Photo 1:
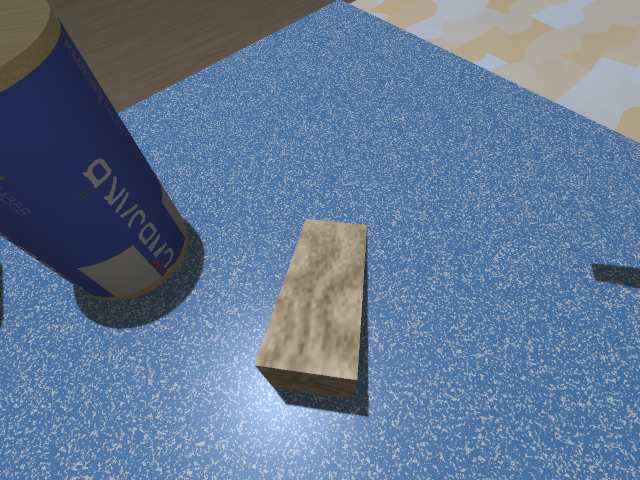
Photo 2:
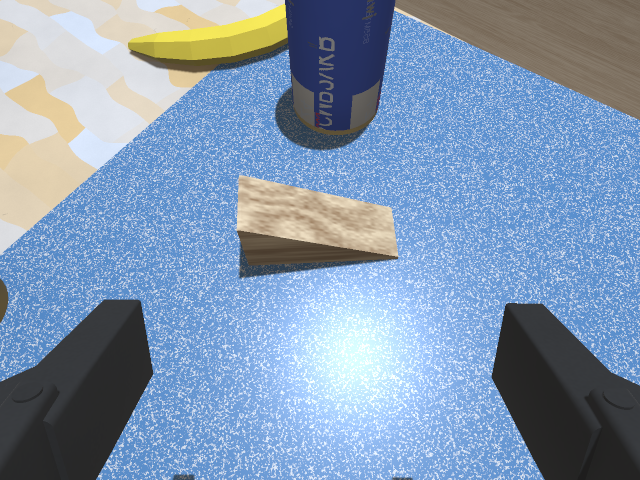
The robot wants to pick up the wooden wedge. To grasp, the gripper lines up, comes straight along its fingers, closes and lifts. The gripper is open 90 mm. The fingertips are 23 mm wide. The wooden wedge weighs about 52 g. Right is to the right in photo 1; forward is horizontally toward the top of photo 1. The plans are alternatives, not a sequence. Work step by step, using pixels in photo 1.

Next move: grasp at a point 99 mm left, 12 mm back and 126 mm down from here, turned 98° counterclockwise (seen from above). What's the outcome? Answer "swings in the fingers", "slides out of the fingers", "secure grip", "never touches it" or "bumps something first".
Open fingertips: [233, 345] and [440, 358]
Their height above the table: 18 mm
Way in: clear.
The fingers overlap it by 27 mm from their tips.
Width at the pads: 36 mm
Once gripped, the pads press on it head-on.
Weight: about 52 g
Center of mass: [321, 312]
The pads can hold that.
Answer: secure grip

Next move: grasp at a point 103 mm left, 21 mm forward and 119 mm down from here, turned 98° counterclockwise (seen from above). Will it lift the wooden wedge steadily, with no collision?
Open fingertips: [230, 271] and [423, 280]
Their height above the table: 26 mm
Way in: clear.
The fingers overlap it by 5 mm from their tips.
Width at the pads: 36 mm
Once gripped, the pads press on it about 5° from head-on.
Weight: about 52 g
Center of mass: [321, 312]
The pads can hold that.
Answer: Yes.

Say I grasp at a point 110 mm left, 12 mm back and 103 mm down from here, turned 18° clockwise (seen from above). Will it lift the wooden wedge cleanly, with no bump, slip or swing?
Open fingertips: [233, 455] and [358, 247]
Their height above the table: 41 mm
Way in: clear.
The fingers overlap it by 22 mm from their tips.
They meet a corner or a slope.
That's too steep for friction to hold.
Answer: No

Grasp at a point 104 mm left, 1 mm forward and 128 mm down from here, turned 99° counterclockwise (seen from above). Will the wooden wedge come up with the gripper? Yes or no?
Open fingertips: [225, 320] and [421, 328]
Their height above the table: 17 mm
Way in: clear.
The fingers overlap it by 24 mm from their tips.
Width at the pads: 38 mm
Once gripped, the pads press on it head-on.
Weight: about 52 g
Center of mass: [321, 312]
The pads can hold that.
Answer: Yes

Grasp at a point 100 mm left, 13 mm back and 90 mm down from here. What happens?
Open fingertips: [302, 479] and [351, 221]
Their height above the table: 55 mm
Way in: clear.
The fingers overlap it by 1 mm from their tips.
They meet a corner or a slope.
That's too steep for friction to hold.
Answer: It slips out as the fingers close.

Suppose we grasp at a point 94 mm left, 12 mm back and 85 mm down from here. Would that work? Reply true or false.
Open fingertips: [324, 478] and [368, 212]
Their height above the table: 60 mm
Way in: clear.
Between the pads: nothing. They close 7 mm short of it.
Answer: false

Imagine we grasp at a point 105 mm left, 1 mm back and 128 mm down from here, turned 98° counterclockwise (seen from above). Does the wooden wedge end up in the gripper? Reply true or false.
Open fingertips: [224, 324] and [421, 335]
Their height above the table: 17 mm
Way in: clear.
The fingers overlap it by 25 mm from their tips.
Width at the pads: 38 mm
Once gripped, the pads press on it head-on.
Weight: about 52 g
Center of mass: [321, 312]
The pads can hold that.
Answer: true

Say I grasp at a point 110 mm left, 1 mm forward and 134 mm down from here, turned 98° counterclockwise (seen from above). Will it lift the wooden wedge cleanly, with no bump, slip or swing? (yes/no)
Open fingertips: [217, 323] and [406, 333]
Their height above the table: 11 mm
Way in: clear.
The fingers overlap it by 30 mm from their tips.
Width at the pads: 36 mm
Once gripped, the pads press on it head-on.
Weight: about 52 g
Center of mass: [321, 312]
The pads can hold that.
Answer: yes
